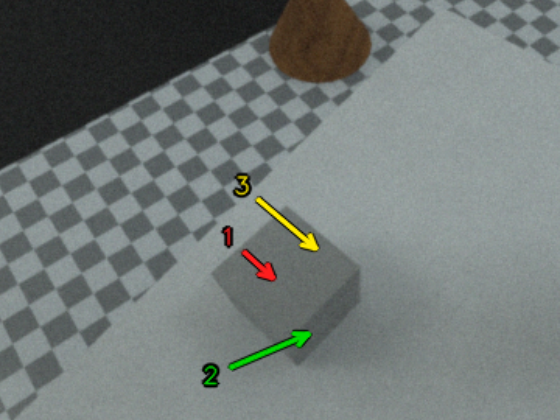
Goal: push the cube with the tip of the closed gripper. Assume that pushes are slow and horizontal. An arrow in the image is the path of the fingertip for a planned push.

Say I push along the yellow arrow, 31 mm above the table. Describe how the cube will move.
It slides, and turns clockwise by about 30° (seen from above).
